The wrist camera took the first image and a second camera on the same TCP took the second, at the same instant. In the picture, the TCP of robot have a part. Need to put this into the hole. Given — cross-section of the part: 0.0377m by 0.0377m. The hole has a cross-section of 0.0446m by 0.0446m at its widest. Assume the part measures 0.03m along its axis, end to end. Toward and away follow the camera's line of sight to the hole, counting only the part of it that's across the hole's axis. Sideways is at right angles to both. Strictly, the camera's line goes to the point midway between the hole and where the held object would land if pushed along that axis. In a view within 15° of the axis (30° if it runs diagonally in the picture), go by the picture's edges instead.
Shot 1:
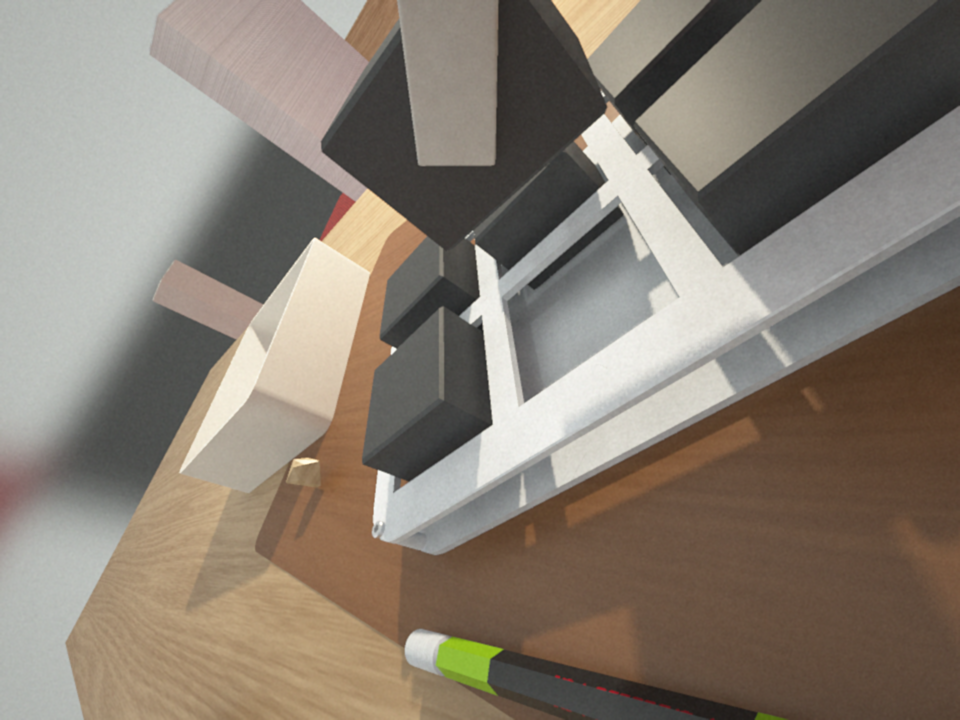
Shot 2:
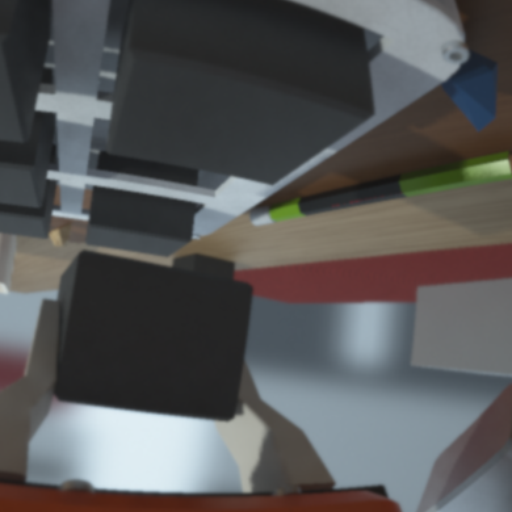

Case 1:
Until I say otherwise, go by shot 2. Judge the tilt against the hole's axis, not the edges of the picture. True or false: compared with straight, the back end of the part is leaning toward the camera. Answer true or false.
true

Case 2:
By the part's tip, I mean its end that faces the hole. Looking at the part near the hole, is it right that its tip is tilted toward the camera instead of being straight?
No

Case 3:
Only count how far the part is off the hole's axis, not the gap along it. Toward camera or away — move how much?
16.7 mm away from the camera.

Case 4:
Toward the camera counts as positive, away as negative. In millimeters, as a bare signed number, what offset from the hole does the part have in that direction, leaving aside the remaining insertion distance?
16.7

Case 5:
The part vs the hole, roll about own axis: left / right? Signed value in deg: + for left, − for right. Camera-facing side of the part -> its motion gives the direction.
-6
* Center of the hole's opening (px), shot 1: (570, 297)
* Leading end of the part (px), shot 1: (516, 145)
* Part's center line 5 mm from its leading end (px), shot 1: (500, 127)
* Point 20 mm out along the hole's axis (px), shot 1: (516, 253)
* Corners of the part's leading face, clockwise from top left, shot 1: (578, 46), (604, 113), (453, 248), (462, 165)
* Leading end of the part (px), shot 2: (146, 276)
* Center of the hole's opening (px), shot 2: (165, 163)
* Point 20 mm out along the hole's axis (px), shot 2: (158, 229)
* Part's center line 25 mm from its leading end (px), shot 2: (130, 381)
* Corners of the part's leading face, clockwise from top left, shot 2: (83, 249), (248, 282), (188, 295), (65, 272)
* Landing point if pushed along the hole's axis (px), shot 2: (162, 139)
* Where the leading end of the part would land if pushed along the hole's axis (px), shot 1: (617, 245)
